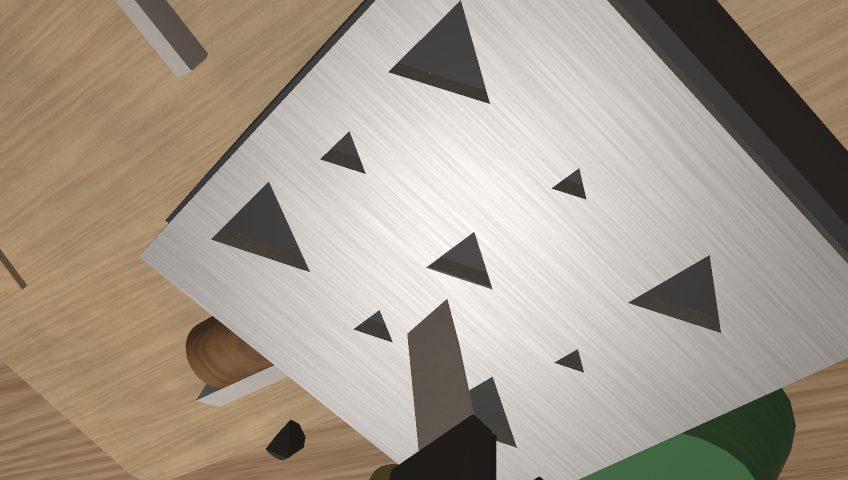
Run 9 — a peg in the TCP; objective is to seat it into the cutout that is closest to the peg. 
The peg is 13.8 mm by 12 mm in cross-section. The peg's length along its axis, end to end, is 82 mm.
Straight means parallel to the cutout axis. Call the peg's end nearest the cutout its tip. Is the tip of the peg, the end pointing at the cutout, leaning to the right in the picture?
No
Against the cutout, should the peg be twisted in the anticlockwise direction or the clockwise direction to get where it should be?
anticlockwise
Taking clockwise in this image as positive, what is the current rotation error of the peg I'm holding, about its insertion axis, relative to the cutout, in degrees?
+3°
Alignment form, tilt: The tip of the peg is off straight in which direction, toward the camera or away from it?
The tip is off straight by 17° away from the camera.
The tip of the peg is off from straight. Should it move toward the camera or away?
toward
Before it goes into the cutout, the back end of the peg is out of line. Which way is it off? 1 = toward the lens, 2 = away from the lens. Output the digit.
1
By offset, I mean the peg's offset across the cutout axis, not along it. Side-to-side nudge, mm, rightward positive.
1.4 mm
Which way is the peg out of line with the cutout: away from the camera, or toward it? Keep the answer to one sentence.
It is out of line away from the camera.
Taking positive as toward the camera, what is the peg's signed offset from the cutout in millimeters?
-11.6 mm
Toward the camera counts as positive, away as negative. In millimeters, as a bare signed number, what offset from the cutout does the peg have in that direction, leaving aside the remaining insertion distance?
-11.6
